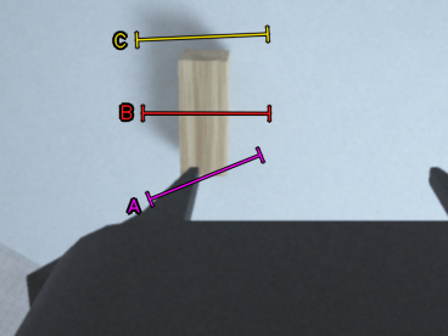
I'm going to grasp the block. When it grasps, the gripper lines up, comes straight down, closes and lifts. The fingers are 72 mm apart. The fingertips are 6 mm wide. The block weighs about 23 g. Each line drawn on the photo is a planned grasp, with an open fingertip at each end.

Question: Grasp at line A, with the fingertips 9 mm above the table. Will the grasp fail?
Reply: Yes.
